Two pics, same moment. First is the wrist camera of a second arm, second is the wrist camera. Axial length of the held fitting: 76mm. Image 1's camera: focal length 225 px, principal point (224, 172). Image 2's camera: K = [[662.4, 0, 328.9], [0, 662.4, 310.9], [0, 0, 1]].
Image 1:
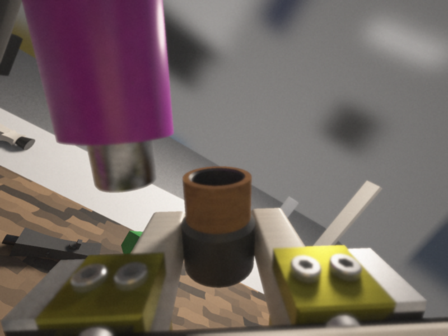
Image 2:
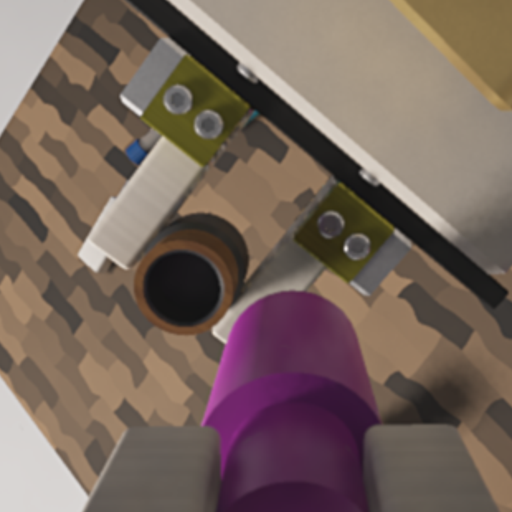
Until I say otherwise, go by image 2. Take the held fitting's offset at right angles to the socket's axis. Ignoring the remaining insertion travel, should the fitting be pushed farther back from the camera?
No.
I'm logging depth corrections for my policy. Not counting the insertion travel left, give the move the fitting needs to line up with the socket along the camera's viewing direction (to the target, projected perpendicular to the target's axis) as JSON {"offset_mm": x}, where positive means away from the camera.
{"offset_mm": -3.0}
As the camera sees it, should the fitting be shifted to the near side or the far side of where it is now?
the near side
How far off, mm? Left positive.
-25.5 mm
